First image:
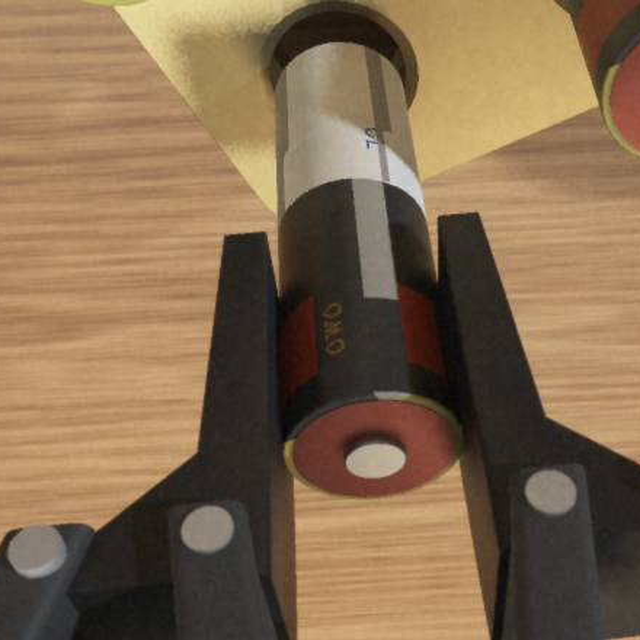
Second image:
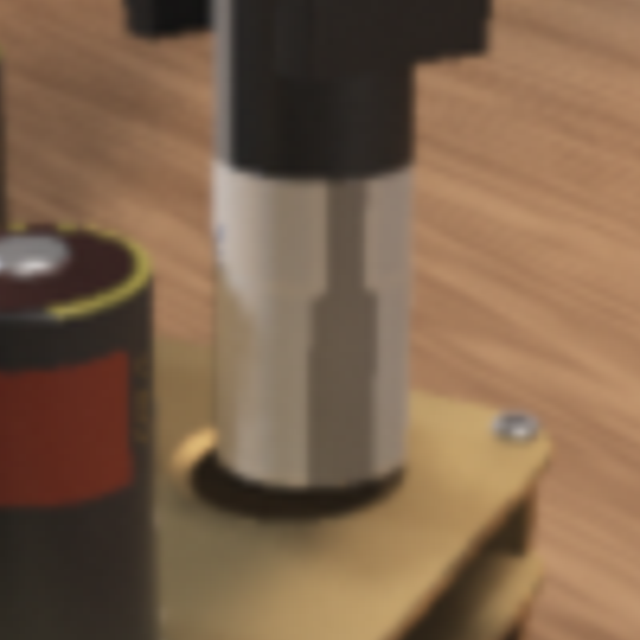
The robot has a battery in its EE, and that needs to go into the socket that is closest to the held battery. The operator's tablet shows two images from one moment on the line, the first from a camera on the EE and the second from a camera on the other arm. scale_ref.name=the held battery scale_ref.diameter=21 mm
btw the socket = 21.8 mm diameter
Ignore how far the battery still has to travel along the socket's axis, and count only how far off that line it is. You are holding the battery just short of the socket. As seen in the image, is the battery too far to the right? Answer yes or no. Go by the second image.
Yes
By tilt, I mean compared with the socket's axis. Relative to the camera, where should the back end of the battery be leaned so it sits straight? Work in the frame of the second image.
Toward the camera
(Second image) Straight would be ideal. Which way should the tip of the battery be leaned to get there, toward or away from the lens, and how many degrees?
Away from the lens, 4.9°
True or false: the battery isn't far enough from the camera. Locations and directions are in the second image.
False
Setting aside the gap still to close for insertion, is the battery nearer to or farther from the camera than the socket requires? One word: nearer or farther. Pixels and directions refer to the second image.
farther
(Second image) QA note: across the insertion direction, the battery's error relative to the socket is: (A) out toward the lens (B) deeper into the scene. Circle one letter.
B
